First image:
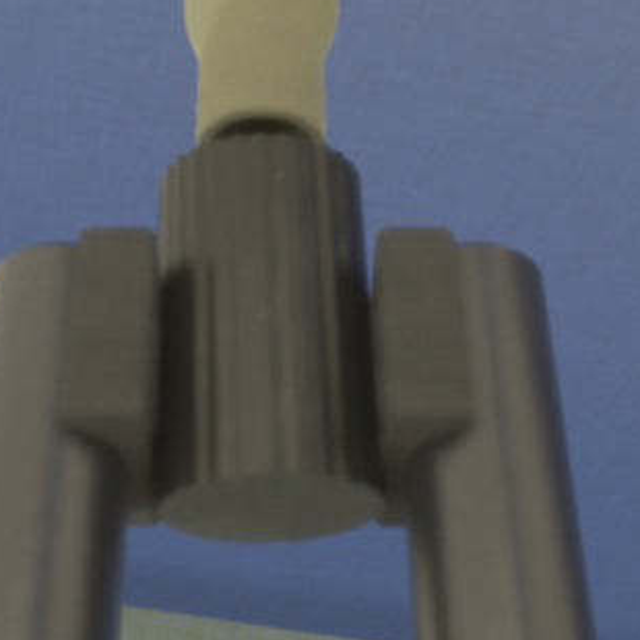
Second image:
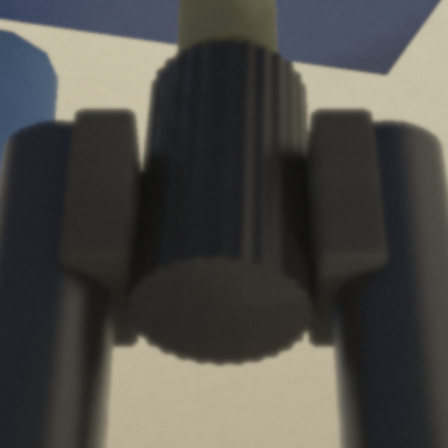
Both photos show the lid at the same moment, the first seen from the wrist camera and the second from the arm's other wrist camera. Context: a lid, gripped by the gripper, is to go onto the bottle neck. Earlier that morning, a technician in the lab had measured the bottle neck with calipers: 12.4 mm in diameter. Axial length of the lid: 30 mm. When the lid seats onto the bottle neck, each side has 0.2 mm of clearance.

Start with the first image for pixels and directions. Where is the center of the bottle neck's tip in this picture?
(261, 151)
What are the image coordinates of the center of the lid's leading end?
(259, 186)
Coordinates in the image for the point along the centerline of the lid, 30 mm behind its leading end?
(270, 508)
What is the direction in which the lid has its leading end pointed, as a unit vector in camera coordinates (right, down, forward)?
[-0.03, -0.84, 0.54]
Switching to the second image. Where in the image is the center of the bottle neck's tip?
(227, 67)
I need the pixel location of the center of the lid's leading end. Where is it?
(228, 96)
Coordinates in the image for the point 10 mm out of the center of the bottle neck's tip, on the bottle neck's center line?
(227, 135)
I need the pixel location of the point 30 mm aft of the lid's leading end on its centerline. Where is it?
(219, 312)
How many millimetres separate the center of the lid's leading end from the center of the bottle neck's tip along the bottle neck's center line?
4.4 mm
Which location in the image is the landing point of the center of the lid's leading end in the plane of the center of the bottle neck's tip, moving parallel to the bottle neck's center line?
(228, 67)
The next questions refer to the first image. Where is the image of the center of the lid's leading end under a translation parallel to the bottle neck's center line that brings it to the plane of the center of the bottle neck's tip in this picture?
(259, 150)
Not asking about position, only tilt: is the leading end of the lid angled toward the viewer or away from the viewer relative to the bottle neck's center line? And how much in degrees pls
toward, 8°
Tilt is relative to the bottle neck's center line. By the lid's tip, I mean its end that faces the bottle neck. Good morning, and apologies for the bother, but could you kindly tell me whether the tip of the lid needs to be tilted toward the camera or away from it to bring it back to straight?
Away
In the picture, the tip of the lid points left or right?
left
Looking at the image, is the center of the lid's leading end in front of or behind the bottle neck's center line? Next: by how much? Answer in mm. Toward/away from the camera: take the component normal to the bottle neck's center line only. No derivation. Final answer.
in front, 0.1 mm
